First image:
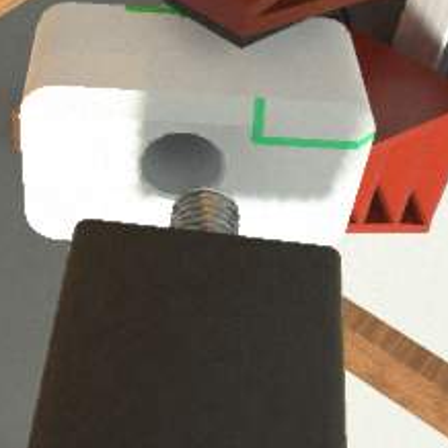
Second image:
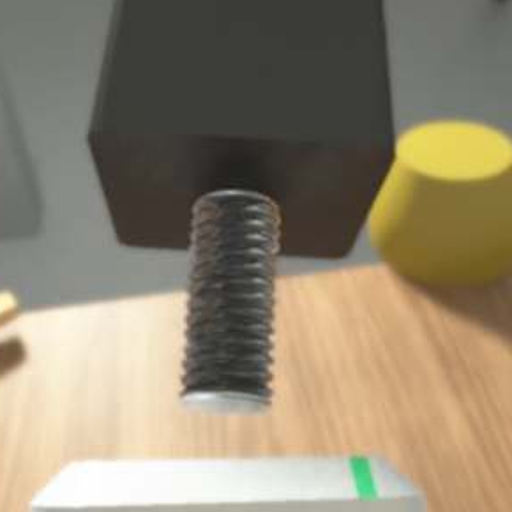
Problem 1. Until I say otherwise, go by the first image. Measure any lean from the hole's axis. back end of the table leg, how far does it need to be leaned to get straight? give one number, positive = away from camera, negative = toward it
+5°
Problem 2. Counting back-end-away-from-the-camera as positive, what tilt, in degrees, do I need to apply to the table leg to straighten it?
5 degrees
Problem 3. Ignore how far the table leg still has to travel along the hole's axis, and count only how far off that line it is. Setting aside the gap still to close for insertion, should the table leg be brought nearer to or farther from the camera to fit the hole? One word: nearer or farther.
nearer
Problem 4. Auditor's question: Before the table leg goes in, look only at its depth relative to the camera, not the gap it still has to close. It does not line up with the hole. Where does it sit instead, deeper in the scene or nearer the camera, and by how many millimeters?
Deeper in the scene, 3.1 mm
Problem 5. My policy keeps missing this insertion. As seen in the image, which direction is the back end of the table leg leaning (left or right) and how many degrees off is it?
Left, 5 degrees
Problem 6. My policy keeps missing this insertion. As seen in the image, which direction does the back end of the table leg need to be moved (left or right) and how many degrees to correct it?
Right, 5 degrees
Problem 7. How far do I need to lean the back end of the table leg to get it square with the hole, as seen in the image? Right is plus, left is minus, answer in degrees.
5°
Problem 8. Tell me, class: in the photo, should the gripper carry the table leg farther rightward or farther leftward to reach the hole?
It should carry it farther leftward.
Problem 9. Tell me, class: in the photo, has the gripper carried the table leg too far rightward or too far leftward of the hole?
It has carried it too far rightward.
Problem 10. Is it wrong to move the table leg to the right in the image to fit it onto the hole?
Yes
